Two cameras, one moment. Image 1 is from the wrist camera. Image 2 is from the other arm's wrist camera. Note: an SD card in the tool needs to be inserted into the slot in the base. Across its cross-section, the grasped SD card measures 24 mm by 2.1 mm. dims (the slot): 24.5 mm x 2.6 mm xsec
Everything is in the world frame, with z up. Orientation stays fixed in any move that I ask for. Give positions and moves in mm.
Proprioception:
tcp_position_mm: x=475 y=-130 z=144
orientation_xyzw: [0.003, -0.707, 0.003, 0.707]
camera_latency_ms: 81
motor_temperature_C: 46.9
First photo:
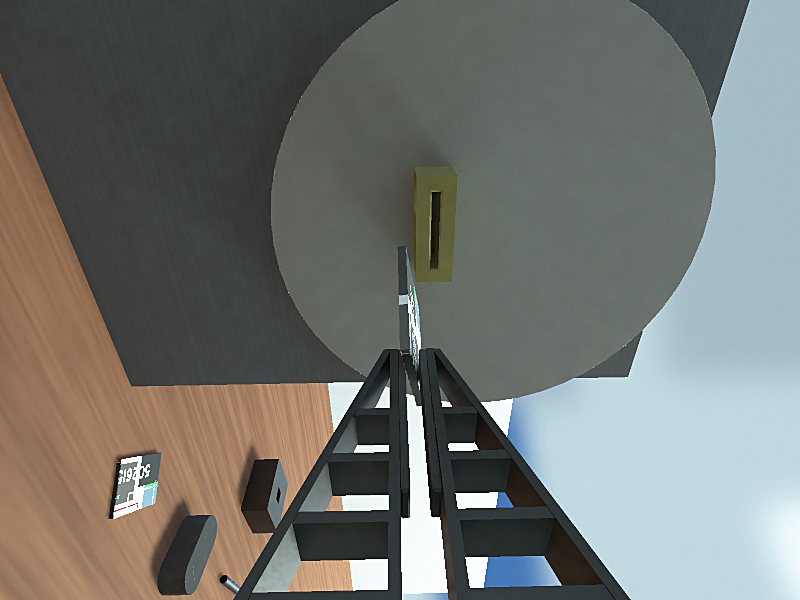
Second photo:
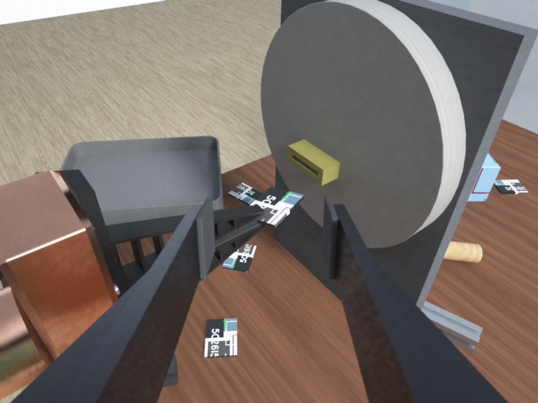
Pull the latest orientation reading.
[0.003, -0.707, 0.003, 0.707]
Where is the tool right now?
x=475 y=-130 z=144
